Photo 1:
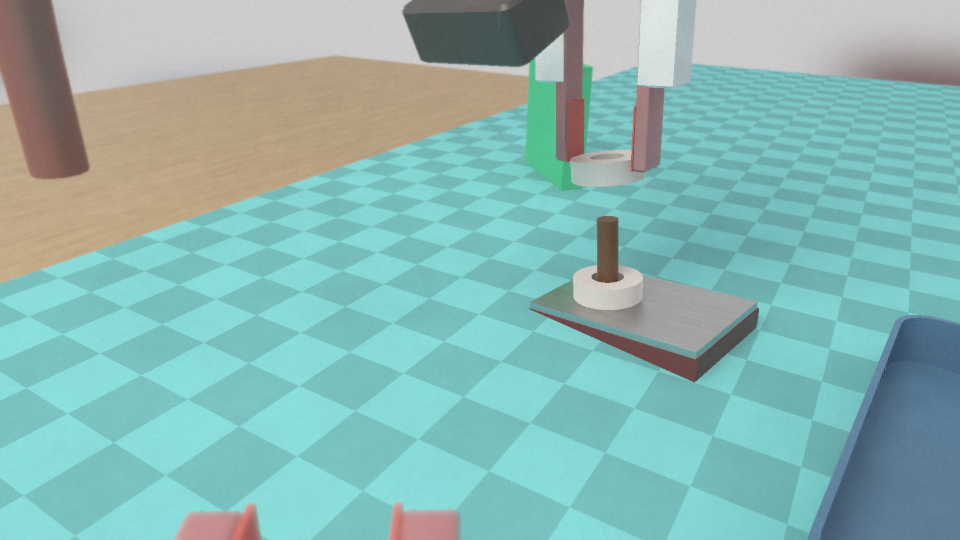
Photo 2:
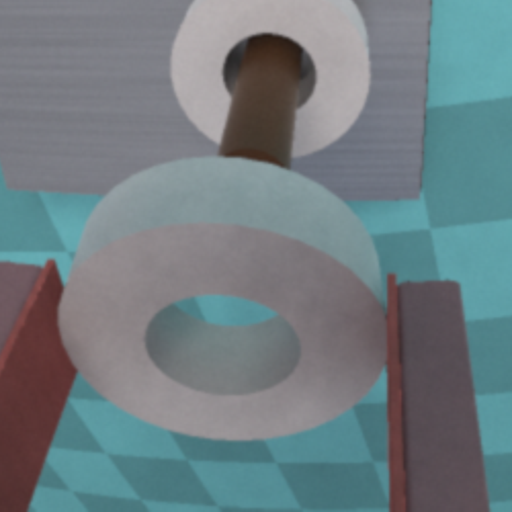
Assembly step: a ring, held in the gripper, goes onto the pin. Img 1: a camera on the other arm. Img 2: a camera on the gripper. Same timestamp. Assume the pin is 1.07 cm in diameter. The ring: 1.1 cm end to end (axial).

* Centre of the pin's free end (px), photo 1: (607, 218)
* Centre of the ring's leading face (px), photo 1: (608, 179)
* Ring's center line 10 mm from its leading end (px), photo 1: (607, 158)
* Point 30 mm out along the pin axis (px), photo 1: (607, 158)
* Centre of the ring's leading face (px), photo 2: (228, 278)
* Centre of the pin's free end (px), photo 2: (250, 180)
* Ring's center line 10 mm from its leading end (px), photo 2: (223, 342)
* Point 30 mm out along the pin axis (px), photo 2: (224, 342)
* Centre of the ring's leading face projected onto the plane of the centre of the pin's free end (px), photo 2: (245, 178)
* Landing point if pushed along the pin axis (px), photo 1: (608, 219)
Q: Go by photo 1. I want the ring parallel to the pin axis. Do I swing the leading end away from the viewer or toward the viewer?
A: Away
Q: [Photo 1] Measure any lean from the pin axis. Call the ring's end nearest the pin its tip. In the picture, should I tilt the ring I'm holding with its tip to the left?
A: Yes
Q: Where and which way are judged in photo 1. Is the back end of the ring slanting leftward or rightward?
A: It slants leftward.
